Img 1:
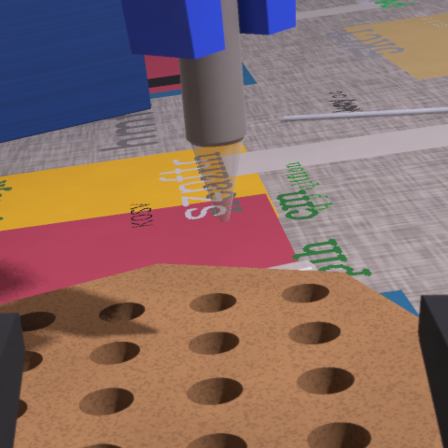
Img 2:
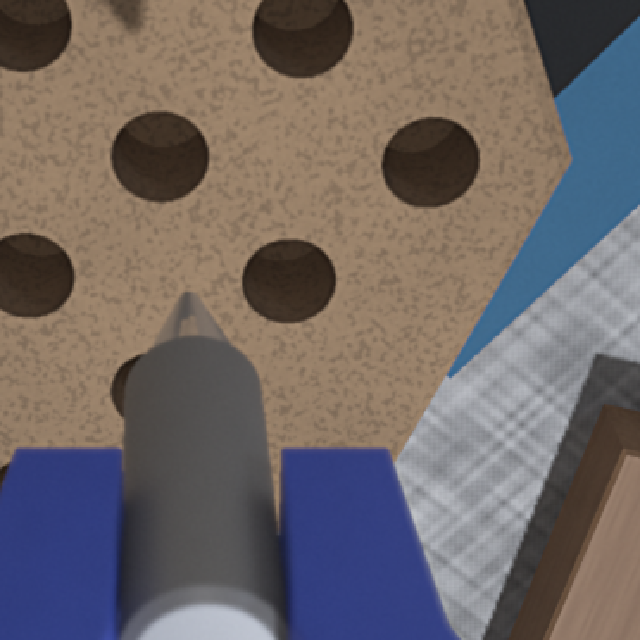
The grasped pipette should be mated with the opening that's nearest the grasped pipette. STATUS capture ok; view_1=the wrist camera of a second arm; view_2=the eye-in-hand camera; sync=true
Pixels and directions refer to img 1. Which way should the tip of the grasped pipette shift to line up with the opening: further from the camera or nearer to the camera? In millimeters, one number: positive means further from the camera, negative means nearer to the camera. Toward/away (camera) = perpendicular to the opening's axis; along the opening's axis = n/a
0.5

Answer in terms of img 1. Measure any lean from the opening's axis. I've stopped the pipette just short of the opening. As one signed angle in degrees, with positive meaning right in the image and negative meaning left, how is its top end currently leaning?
2°
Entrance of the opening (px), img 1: [213, 342]
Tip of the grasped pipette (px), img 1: [223, 220]
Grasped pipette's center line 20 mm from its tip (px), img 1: [215, 129]
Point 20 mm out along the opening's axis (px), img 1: [203, 260]
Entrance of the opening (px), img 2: [160, 157]
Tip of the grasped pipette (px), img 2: [188, 300]
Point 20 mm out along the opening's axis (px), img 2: [156, 228]
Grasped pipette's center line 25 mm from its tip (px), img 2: [195, 432]
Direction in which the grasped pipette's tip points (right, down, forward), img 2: [-0.03, -0.46, 0.89]
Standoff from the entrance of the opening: 28.7 mm
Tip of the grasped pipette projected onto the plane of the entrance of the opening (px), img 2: [189, 189]
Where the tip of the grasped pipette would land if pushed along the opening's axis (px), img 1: [237, 341]
